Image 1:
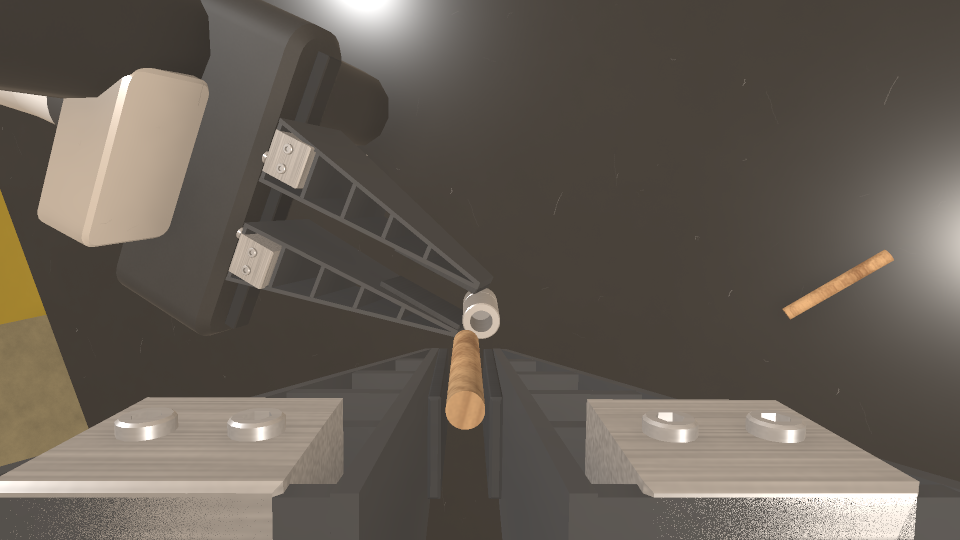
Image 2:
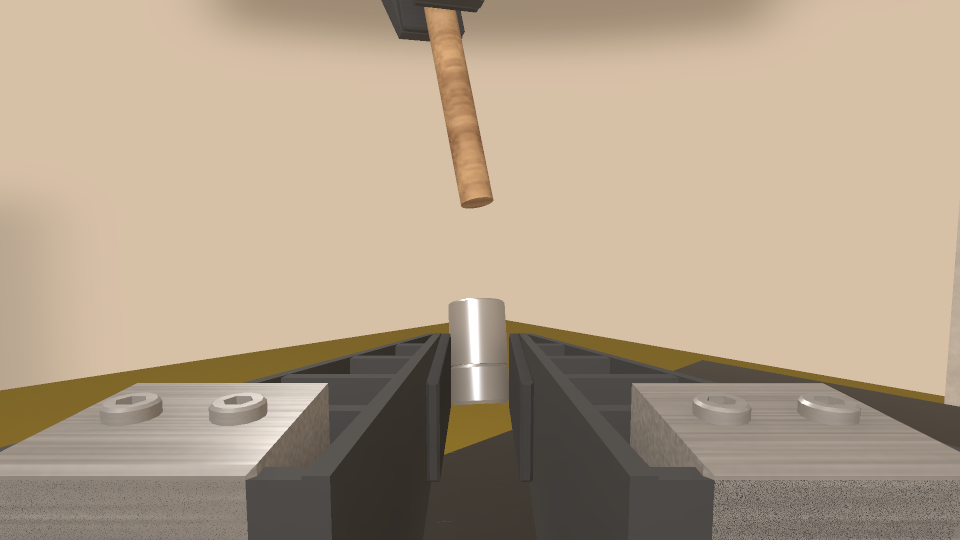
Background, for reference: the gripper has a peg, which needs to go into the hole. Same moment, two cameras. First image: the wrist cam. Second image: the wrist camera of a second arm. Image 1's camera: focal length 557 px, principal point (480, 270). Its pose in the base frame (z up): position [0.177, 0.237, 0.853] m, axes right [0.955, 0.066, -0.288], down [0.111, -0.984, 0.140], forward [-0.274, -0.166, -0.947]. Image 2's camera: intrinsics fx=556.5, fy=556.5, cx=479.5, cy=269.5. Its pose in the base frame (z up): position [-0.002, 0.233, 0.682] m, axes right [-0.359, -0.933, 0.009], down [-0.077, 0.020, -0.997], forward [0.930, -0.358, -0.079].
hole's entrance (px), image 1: (481, 321)
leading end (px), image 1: (466, 342)
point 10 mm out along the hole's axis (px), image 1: (481, 330)
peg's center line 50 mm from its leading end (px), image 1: (465, 387)
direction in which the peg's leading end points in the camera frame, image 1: [-0.02, -0.08, 1.00]
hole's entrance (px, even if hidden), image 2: (476, 302)
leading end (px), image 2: (477, 202)
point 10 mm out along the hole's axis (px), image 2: (474, 263)
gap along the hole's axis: 23.8 mm
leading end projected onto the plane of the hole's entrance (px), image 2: (481, 298)
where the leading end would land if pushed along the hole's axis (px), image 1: (466, 318)

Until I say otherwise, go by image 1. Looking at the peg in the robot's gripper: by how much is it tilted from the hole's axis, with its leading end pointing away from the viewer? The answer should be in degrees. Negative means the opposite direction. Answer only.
9

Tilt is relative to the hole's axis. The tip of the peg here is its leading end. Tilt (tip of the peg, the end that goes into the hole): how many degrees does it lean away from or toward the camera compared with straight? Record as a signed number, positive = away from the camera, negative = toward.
9°

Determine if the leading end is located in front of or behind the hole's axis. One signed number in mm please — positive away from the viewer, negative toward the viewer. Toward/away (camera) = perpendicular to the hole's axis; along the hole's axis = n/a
-1.1

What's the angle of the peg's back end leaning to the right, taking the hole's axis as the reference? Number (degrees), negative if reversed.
0
